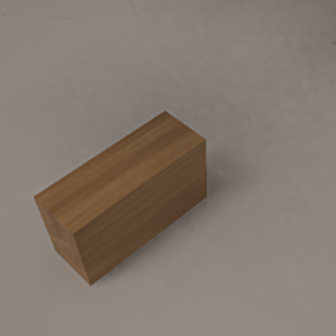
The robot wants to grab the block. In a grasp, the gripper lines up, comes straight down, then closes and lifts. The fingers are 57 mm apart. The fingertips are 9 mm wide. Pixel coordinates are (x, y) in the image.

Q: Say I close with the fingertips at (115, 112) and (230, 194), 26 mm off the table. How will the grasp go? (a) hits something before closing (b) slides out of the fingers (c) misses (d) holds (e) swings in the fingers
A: d
